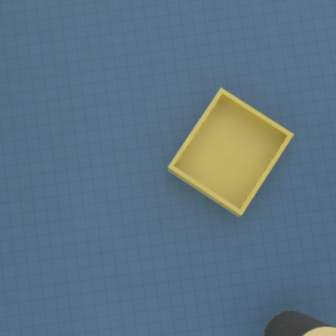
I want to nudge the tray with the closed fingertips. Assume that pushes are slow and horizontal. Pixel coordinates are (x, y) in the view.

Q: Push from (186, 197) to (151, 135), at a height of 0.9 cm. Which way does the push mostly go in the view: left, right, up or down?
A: up

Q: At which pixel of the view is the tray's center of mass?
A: (229, 153)

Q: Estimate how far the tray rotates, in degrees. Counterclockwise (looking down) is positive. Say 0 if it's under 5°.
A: -18
